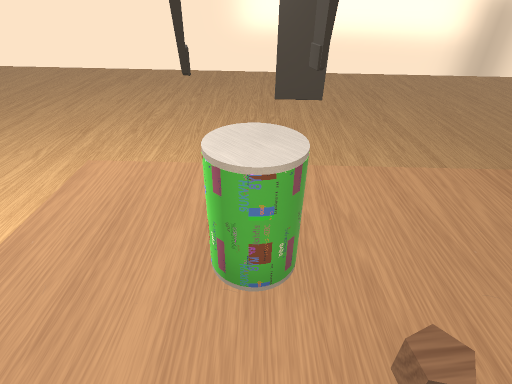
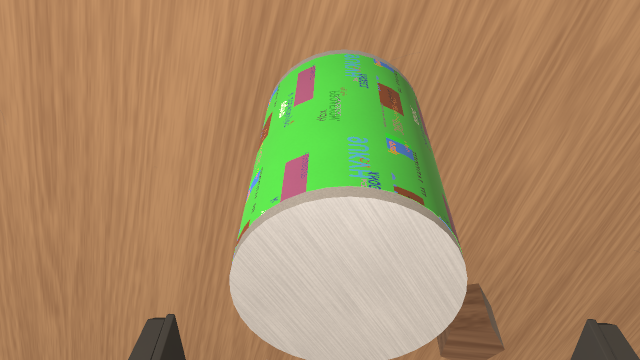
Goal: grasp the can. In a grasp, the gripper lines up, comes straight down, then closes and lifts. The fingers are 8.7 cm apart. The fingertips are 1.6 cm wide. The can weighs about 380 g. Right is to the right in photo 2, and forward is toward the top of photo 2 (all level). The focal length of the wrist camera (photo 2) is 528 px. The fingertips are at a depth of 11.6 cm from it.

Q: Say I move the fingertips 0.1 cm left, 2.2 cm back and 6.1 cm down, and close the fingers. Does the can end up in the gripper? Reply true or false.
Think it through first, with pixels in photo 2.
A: Open fingertips: [229, 232] and [485, 234]
Their height above the table: 8.9 cm
Way in: clear.
The fingers overlap it by 2.1 cm from their tips.
Width at the pads: 7.3 cm
Once gripped, the pads press on it head-on.
Weight: about 380 g
Center of mass: [344, 189], 0.6 cm horizontally from the middle of where it's gripped
The pads can hold that.
Answer: true

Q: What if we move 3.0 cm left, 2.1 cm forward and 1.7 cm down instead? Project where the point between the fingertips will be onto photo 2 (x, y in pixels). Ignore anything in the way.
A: [243, 212]
